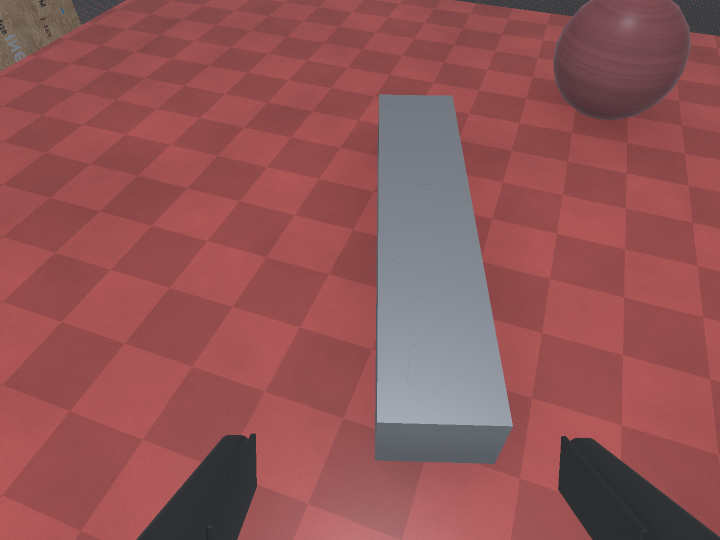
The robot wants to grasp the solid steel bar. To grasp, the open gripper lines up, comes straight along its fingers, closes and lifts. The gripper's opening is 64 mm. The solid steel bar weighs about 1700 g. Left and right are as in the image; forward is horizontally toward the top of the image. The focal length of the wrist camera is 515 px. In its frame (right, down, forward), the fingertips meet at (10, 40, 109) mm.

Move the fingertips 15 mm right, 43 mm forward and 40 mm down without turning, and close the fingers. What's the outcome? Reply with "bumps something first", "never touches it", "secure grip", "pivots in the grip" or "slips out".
pivots in the grip

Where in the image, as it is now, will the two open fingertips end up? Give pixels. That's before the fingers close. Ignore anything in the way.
(339, 381) and (537, 382)
